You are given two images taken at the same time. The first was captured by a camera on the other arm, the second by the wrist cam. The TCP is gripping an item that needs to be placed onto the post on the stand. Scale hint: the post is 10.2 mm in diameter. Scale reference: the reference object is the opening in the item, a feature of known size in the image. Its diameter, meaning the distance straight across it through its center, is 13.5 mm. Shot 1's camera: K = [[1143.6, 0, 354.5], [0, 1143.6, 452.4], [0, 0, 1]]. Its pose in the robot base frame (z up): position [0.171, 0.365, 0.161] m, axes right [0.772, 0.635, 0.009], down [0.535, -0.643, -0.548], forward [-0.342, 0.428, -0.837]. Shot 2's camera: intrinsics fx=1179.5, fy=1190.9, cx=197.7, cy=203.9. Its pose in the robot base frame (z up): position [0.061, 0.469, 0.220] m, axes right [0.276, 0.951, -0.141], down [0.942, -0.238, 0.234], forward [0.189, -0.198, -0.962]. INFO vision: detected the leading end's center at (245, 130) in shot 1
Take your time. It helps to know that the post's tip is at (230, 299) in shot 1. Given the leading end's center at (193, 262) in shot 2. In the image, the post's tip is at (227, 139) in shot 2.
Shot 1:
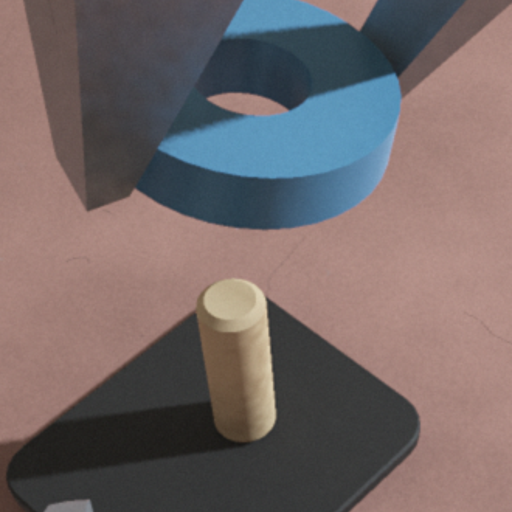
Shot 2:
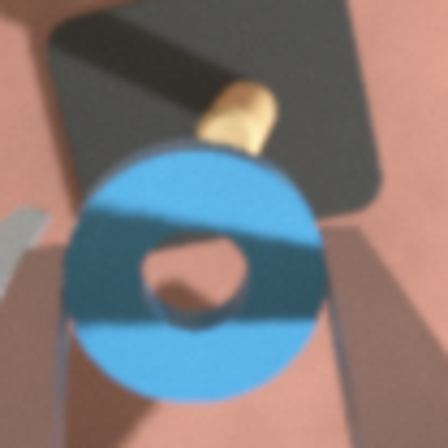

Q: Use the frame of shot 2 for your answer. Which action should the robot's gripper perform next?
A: Swing the item's rear end 10° to the left and 2° toward the top of the picture, pivoting on its leading end. Move the item 9.3 mm toward the top of the picture. Then push it straight on.
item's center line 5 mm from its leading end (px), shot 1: (249, 93)
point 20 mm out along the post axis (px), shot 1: (217, 198)
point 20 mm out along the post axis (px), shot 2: (211, 164)
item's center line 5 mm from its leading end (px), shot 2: (194, 275)
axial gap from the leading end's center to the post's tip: 38.0 mm
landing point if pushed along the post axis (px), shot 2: (227, 196)
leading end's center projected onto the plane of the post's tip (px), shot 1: (264, 340)
